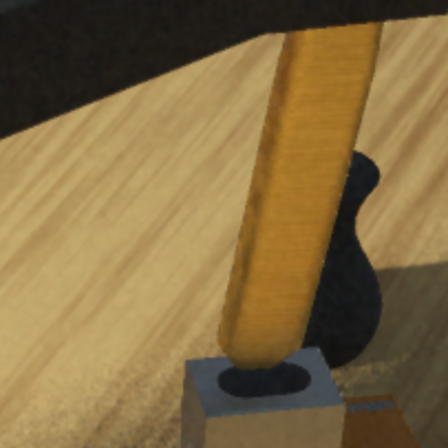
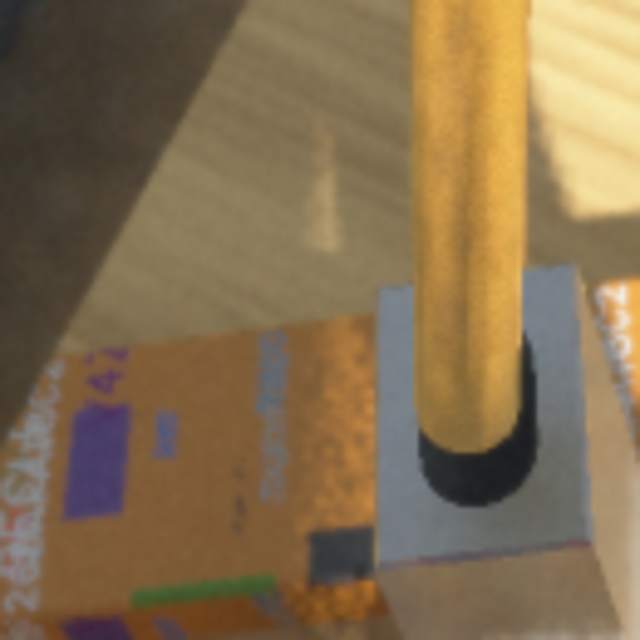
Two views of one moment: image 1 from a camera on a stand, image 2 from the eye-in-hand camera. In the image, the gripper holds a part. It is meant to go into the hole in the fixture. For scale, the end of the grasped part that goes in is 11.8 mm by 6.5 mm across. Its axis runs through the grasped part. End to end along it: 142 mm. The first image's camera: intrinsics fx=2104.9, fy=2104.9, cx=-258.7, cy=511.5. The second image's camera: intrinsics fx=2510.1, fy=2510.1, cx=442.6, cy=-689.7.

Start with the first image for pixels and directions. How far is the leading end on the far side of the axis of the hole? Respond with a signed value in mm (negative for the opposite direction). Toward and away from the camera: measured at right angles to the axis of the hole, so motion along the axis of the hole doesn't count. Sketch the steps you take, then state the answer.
The first image: leading end at (254, 358), hole at (264, 379)
The second image: leading end at (465, 401), hole at (477, 407)
Let g be the gap along the axis, d the offset away from the first image's camera, and s the offset to the right in the first image
s ≈ -1.5 mm
In the first image it looks 2.8 mm out along the axis: 0.81 g + 0.58 d = 2.8
In the second image it looks -0.5 mm across the axis (right is positive): -0.82 d + 0.57 s = -0.5
Solving: g = 3.8 mm, d = -0.4 mm
Answer: -0.4
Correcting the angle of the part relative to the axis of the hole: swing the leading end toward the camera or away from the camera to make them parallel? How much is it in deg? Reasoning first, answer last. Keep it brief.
If it were straight, the part would be seen about 55° from end-on
It's seen about 45° from end-on
Its top leans 55 - 45 = 10° toward the camera, so its leading end points away from the camera
Answer: Toward, 10°
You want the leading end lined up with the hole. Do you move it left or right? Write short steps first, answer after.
Leading end at (254, 358), hole at (264, 379)
Gap along the axis ≈ 3.8 mm
Pushed straight in, it lands at (252, 380)
Its miss has a component of 11.1 px left
Scale that way ≈ 7.31 px/mm
Offset = 11.1 / 7.31 = 1.5 mm
Answer: Right
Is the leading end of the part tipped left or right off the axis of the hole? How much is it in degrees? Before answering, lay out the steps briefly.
Leading end at (254, 358)
50 mm back along its center line: (324, 73)
If it were straight, that would be at (283, 29)
The difference has a component of 44.5 px right
At about 8.39 px/mm, that's 44.5 / 8.39 = 5.3 mm
Its top leans asin(5.3 / 50) = 6° that way, so its leading end points left
Answer: Left, 6°
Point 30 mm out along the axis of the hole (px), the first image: (280, 194)
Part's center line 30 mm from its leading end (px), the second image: (468, 97)
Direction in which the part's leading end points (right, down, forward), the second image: [0.00, 0.82, 0.57]
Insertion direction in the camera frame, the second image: [0.20, 0.77, 0.60]
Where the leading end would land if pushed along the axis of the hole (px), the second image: (477, 431)
